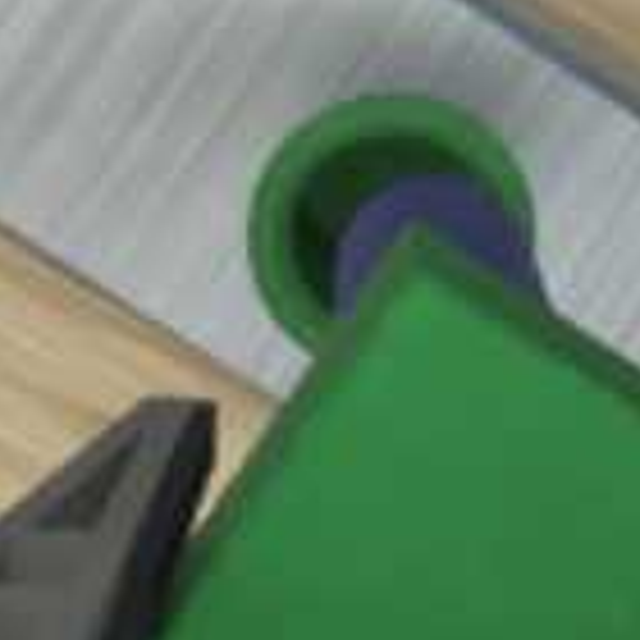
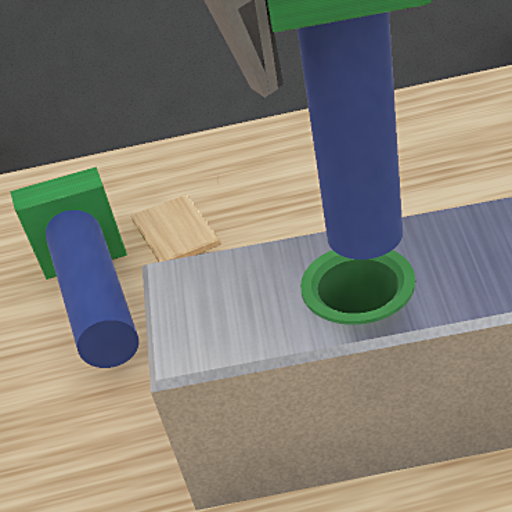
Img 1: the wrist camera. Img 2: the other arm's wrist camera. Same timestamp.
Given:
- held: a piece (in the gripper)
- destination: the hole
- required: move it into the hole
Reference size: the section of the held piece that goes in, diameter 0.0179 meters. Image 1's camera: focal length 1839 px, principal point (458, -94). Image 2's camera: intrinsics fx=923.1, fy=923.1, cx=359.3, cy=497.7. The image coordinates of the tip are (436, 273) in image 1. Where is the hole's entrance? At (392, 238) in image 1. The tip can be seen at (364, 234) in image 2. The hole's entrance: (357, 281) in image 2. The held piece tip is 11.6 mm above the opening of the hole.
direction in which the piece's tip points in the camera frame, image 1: [-0.05, -0.08, 1.00]
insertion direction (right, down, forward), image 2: [0.08, 0.59, 0.80]
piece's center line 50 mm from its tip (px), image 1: (467, 493)
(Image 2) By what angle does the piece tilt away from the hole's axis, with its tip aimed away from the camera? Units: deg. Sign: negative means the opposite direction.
-0.2
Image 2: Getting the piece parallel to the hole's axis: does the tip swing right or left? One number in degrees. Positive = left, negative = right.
+0.6
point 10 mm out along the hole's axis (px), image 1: (394, 267)
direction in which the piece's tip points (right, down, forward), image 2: [0.09, 0.59, 0.80]
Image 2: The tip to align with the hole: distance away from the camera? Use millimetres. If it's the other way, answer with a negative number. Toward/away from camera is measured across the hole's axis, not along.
-2.4
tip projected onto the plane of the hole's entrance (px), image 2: (368, 273)
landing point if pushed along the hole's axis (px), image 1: (430, 238)
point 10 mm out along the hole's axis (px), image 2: (354, 248)
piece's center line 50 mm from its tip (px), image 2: (342, 21)
